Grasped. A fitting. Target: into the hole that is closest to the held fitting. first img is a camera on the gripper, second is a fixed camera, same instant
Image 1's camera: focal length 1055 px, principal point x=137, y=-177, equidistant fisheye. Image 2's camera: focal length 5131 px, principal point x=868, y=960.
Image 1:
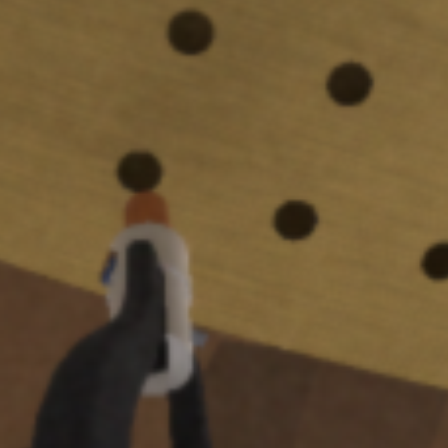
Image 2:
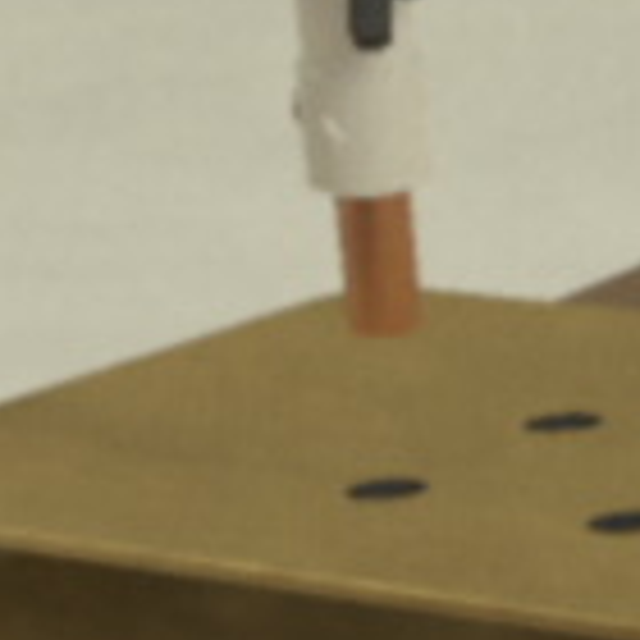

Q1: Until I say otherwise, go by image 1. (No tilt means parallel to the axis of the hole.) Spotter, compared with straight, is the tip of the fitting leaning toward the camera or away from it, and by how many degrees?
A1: Toward the camera, 6.9°
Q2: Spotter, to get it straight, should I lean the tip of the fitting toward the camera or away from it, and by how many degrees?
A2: Away from the camera, 6.9°
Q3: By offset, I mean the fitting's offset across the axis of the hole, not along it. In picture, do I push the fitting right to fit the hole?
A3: No
